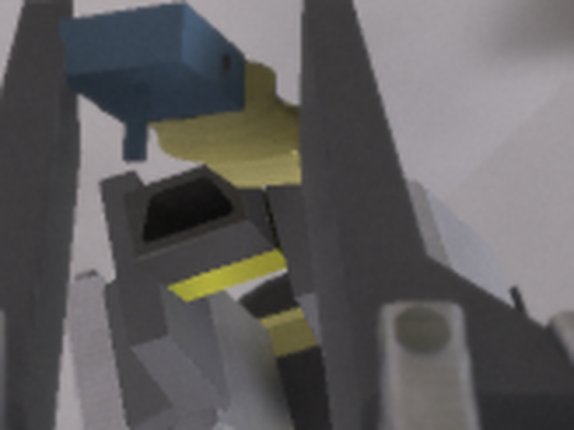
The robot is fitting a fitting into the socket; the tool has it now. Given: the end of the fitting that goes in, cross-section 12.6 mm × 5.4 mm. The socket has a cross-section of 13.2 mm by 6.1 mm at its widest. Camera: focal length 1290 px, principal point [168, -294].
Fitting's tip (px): [281, 164]
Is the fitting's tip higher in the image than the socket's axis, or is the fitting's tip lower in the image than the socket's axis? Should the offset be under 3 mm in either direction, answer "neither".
Higher
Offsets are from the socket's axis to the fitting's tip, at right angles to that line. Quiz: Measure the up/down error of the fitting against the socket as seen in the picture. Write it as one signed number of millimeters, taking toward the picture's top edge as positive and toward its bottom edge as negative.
+3.8 mm
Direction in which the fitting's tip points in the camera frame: [0.44, 0.55, 0.71]
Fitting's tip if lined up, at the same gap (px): [180, 203]
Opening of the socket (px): [183, 206]
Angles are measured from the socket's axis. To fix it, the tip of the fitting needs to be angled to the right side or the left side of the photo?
It needs to be angled to the left side.
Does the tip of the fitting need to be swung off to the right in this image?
No.
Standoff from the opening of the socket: 1.6 mm
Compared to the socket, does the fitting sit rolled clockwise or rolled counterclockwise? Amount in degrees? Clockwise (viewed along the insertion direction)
16.0° clockwise
